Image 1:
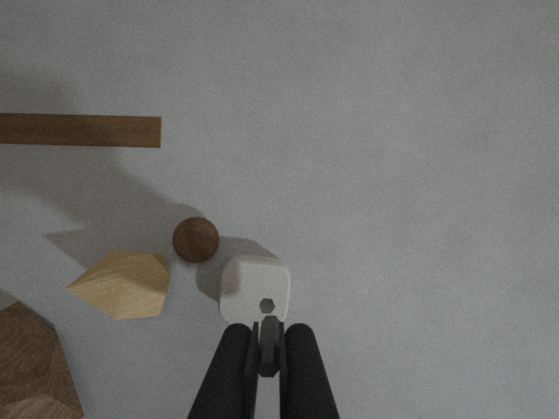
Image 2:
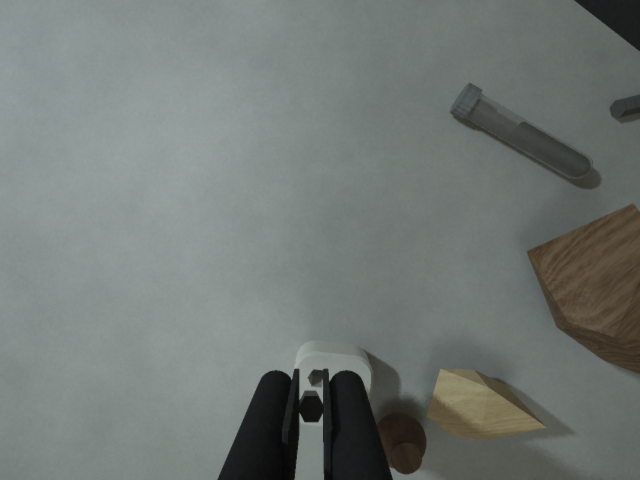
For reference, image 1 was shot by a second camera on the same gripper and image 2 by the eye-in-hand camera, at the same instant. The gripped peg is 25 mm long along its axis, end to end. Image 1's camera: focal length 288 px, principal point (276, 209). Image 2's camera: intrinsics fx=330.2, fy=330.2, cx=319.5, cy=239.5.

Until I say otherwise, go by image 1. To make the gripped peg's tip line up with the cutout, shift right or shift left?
left
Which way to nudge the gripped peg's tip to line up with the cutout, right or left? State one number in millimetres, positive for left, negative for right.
2.8
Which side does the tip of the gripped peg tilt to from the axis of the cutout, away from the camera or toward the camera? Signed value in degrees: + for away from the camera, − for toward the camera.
-21
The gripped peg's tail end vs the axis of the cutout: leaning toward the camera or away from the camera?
away
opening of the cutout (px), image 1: (266, 306)
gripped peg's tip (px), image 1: (271, 322)
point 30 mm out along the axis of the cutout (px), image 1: (264, 329)
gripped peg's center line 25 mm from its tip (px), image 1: (267, 369)
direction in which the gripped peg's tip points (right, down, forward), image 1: [0.04, -0.35, 0.93]
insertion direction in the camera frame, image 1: [0.00, 0.00, 1.00]
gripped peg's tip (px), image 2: (310, 401)
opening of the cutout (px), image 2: (317, 378)
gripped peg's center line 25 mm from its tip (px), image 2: (311, 408)
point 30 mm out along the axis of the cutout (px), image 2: (317, 412)
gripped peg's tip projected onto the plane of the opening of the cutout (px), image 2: (311, 378)
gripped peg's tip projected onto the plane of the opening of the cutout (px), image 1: (271, 306)
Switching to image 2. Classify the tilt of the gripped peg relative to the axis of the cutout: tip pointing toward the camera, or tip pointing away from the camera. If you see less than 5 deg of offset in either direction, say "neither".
away
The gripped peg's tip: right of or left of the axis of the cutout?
left
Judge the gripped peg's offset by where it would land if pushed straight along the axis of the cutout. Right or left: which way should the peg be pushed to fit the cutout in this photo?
It should be pushed to the right.
